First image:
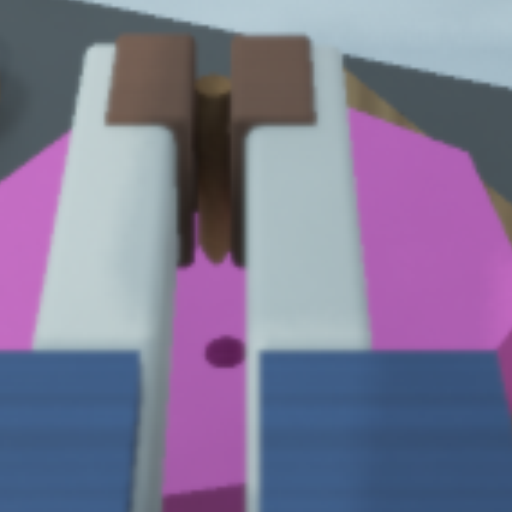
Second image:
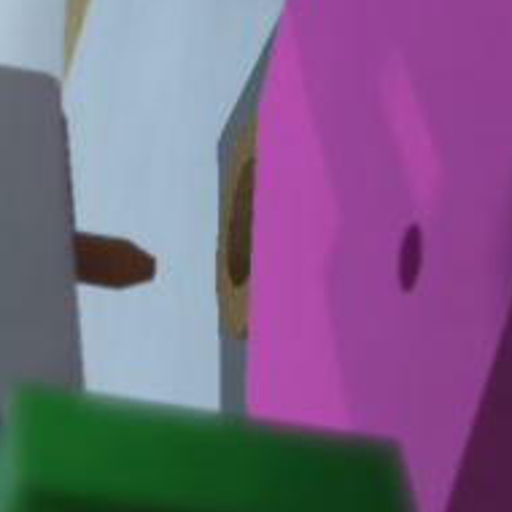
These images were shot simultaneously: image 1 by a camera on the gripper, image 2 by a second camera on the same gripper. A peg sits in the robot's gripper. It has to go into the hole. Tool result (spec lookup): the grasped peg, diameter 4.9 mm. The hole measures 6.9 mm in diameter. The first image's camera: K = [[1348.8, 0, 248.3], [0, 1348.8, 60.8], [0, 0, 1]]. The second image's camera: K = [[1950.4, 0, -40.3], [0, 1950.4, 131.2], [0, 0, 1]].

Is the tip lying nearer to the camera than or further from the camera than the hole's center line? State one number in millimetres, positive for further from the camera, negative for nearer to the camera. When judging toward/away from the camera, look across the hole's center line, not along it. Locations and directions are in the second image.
-6.2
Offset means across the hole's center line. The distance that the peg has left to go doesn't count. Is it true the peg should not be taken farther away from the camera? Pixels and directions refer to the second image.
No
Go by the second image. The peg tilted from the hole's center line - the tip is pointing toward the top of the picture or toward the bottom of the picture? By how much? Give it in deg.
2° down
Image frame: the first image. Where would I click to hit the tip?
[216, 259]
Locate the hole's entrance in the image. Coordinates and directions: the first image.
[225, 351]
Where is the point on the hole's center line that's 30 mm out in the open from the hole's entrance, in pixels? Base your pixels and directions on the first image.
[215, 208]
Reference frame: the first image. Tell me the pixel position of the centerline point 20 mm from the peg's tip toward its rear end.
[214, 150]
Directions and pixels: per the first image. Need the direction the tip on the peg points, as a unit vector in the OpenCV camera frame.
[0.00, 0.83, 0.56]
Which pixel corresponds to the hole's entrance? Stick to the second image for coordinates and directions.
[409, 257]
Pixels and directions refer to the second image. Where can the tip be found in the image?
[153, 269]
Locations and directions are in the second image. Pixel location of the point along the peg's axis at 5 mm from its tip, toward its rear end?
[102, 261]
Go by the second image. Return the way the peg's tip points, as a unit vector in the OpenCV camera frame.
[0.98, 0.17, 0.11]
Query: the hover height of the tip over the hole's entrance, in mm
26.8
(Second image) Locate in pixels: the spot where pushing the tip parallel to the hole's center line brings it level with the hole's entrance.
[425, 304]
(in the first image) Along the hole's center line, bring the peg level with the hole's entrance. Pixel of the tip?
[225, 387]
